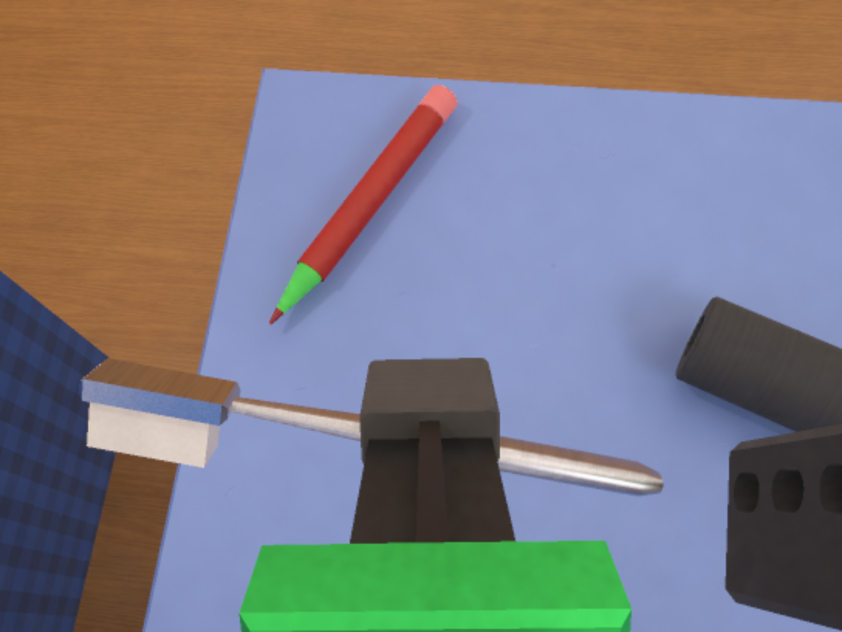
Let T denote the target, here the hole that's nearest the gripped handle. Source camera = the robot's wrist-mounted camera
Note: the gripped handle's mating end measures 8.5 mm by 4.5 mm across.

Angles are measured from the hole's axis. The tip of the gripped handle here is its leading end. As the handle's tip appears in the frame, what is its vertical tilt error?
Tip tilted down

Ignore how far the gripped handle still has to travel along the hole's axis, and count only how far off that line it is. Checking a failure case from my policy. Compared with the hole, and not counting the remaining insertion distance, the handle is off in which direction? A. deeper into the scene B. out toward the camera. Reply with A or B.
B

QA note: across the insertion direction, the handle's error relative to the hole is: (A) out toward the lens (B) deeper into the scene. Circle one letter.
A

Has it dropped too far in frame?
Yes

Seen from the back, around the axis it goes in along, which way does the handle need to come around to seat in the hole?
Counterclockwise
